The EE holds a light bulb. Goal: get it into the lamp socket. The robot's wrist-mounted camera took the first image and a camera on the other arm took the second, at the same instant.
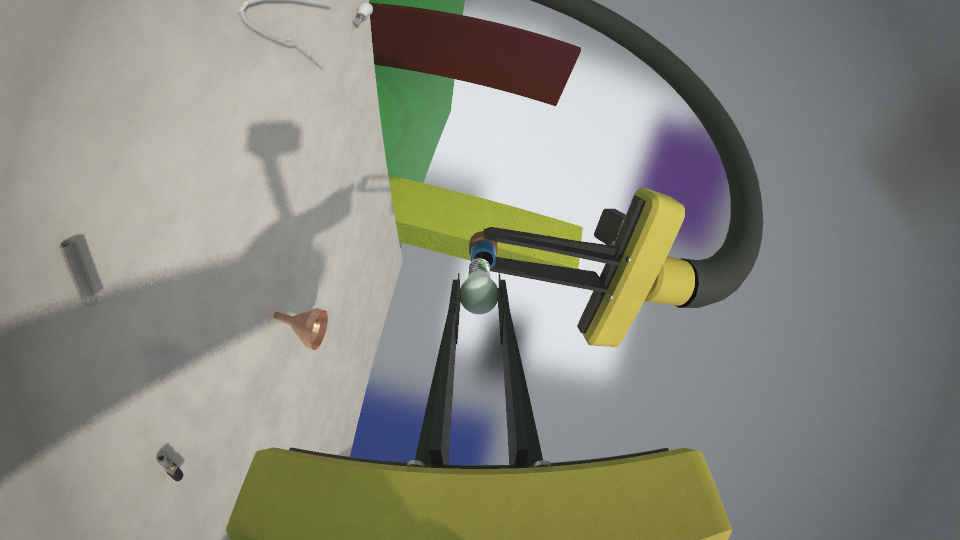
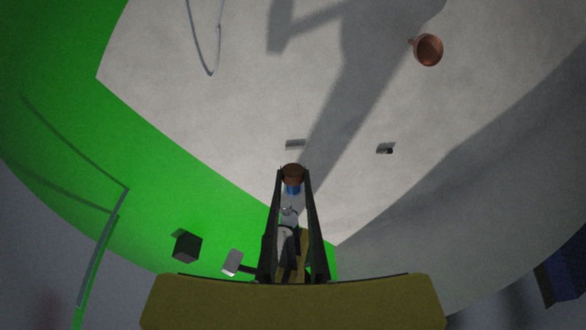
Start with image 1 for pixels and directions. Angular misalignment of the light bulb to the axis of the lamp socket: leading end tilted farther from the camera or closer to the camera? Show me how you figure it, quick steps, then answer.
If it were straight, the light bulb would be seen about 30° from end-on
It's seen about 36° from end-on
Its tail end leans 36 - 30 = 6° farther from the camera, so its leading end points closer to the camera
Answer: closer
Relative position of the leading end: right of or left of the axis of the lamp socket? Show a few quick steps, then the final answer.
Leading end at [479, 266], lamp socket at [483, 259]
Gap along the axis ≈ 24.0 mm
Pushed straight in, it lands at [479, 247]
Its miss has a component of 3.9 px left
Scale that way ≈ 1.58 px/mm
Offset = 3.9 / 1.58 = 2.5 mm
Answer: left
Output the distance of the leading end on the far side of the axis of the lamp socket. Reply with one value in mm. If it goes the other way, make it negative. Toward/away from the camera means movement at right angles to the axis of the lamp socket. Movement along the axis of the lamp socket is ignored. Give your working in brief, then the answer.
Image 1: leading end at [479, 266], lamp socket at [483, 259]
Image 2: leading end at [285, 204], lamp socket at [293, 190]
Let g be the gap along the axis, d the offset away from image 1's camera, and s the offset to the right in image 1
s ≈ -2.5 mm
In image 1 it looks 3.6 mm out along the axis: 0.49 g + 0.87 d + 0.01 s = 3.6
In image 2 it looks 13.8 mm out along the axis: 0.72 g + 0.19 d + 0.67 s = 13.8
Solving: g = 24.0 mm, d = -9.3 mm
Answer: -9.3
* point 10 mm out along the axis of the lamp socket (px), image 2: [293, 197]
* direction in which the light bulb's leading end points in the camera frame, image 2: [-0.12, -0.80, -0.59]
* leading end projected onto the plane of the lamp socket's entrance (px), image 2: [284, 186]
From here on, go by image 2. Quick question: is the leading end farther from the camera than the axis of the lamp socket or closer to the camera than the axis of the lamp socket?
farther
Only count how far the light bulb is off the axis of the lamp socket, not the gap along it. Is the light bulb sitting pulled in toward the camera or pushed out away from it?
Pushed out away from the camera, 5.1 mm.
